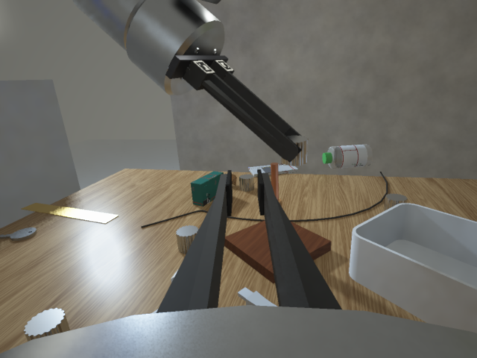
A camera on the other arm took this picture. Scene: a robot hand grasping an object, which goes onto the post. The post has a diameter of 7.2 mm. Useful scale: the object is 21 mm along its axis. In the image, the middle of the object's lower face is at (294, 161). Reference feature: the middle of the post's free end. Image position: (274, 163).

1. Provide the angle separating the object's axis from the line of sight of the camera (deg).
69 degrees
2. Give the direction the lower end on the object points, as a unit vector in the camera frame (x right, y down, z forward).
[0.07, 0.91, 0.41]
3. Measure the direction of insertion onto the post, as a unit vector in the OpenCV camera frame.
[0.06, 0.94, 0.33]
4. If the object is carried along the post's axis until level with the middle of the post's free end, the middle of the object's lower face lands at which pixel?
(294, 164)
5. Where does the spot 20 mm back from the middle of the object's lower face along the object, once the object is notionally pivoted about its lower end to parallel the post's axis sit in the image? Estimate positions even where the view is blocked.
(294, 139)
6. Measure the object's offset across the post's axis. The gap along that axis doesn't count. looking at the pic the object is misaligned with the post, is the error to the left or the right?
to the right
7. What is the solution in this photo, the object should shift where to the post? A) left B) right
A
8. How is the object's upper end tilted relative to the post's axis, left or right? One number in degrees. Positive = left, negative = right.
0
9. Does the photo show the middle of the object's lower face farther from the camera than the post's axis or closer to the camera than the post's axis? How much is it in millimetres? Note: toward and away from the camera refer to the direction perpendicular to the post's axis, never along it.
Can't tell exactly from this view: probably between 14 mm closer and 0 mm. A closer look or another angle would help.
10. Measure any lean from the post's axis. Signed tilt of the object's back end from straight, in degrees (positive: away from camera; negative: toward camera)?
-5°
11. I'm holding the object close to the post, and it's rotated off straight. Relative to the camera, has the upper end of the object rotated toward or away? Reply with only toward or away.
toward
